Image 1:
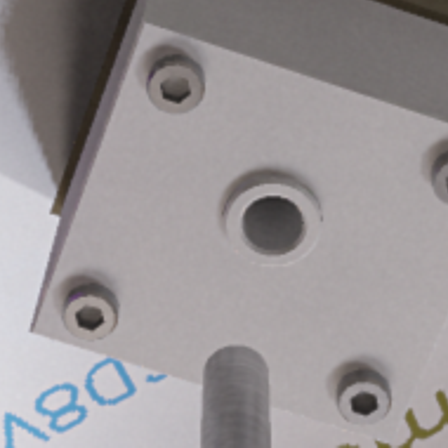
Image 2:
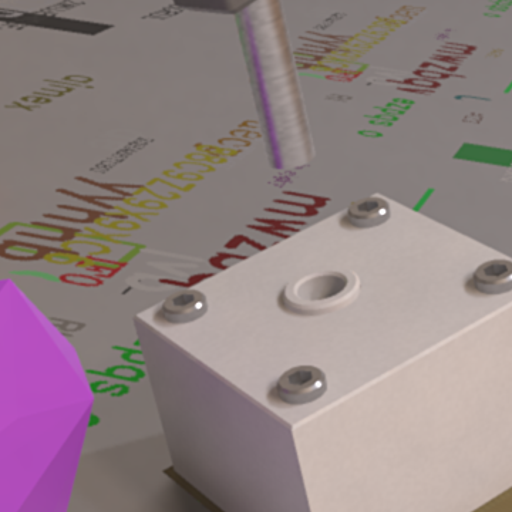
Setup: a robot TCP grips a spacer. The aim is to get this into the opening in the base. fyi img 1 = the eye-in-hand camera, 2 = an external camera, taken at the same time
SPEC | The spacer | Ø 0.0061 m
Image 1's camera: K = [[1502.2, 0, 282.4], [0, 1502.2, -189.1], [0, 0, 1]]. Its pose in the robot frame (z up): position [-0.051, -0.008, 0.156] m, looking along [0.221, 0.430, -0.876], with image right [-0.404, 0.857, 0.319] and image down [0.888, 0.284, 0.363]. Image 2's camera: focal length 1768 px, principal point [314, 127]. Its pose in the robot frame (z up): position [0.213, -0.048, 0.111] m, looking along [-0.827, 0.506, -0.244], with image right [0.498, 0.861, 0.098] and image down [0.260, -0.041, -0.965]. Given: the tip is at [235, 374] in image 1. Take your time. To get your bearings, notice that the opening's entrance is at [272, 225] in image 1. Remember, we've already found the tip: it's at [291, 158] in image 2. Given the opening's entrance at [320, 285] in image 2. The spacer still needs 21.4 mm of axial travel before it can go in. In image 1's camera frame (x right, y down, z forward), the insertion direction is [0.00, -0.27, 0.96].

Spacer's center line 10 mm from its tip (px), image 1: [235, 444]
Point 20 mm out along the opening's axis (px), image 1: [271, 340]
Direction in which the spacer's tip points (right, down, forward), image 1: [-0.03, -0.23, 0.97]
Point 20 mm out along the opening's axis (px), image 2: [291, 153]
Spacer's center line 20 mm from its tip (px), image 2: [258, 11]
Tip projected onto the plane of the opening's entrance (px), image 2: [322, 301]
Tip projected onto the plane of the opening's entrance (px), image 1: [241, 247]

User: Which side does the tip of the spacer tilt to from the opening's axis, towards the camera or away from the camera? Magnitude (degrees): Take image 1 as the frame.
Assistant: Away, 2°

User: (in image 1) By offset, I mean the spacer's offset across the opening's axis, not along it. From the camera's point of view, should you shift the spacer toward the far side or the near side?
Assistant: The near side

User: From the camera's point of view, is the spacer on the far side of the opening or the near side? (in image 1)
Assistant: The far side

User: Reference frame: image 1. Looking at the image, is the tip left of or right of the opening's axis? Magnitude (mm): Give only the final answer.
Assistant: Left, 3.2 mm

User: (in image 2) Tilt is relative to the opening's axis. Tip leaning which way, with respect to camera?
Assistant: Toward the camera.

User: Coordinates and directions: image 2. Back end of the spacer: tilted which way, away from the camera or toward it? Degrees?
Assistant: Away from the camera, 3°
